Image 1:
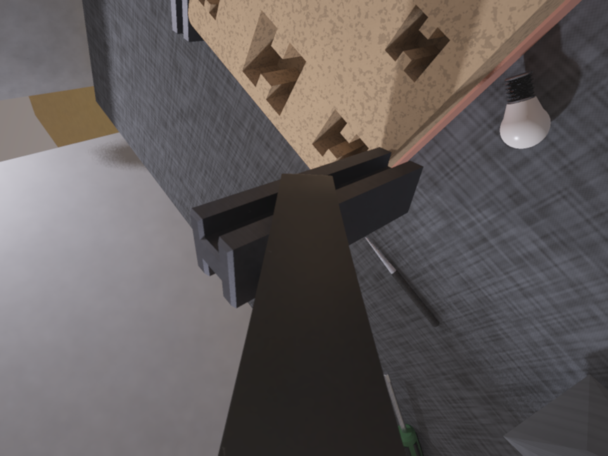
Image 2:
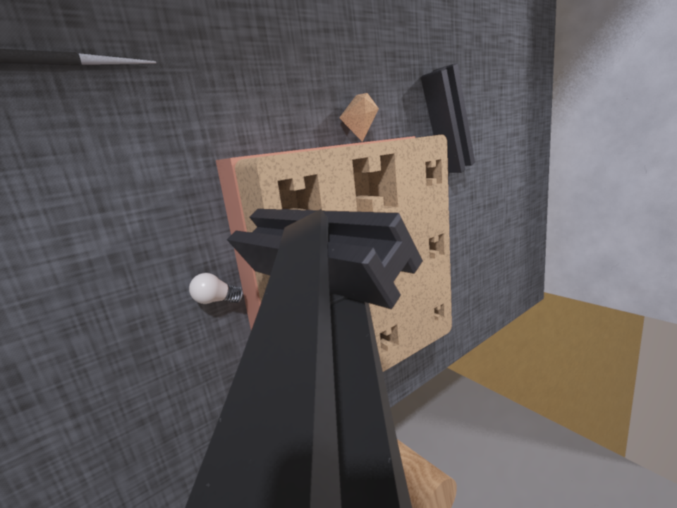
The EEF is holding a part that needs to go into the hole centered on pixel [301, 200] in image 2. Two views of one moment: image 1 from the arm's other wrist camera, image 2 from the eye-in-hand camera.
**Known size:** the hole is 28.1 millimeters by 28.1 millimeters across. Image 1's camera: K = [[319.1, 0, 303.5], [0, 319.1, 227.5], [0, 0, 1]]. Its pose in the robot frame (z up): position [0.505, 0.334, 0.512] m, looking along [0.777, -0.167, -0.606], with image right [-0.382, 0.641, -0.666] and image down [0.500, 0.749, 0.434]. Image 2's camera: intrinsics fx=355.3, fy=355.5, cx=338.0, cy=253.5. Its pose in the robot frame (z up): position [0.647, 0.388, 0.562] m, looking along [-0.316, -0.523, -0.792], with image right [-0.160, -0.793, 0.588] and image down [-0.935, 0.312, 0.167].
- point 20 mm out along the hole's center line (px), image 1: [315, 156]
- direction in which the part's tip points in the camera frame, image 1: [0.75, -0.34, 0.56]
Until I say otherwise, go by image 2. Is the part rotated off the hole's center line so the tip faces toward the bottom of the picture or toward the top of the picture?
down
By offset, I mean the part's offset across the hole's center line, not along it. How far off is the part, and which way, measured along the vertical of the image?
28.1 mm toward the bottom
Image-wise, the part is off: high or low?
Low
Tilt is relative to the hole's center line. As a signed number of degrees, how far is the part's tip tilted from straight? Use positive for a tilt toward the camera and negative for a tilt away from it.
+6°
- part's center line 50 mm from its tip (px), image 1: [323, 210]
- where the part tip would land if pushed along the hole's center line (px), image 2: [252, 239]
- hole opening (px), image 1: [338, 146]
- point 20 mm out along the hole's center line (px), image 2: [319, 202]
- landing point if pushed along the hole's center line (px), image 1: [398, 176]
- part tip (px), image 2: [255, 240]
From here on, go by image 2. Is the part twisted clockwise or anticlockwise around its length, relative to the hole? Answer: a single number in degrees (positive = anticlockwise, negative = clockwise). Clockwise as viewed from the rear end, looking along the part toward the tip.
30
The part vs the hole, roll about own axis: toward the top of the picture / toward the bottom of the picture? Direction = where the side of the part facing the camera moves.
down
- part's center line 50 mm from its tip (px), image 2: [310, 248]
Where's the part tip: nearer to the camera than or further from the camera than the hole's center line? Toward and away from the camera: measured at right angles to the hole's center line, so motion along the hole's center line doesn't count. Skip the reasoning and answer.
nearer
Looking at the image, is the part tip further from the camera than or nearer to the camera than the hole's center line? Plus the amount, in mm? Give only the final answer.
nearer, 26.5 mm
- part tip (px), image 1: [395, 179]
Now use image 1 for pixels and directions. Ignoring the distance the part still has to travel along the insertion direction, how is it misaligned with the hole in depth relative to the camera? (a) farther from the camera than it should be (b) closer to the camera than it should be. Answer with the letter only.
b
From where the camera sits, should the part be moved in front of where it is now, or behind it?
behind
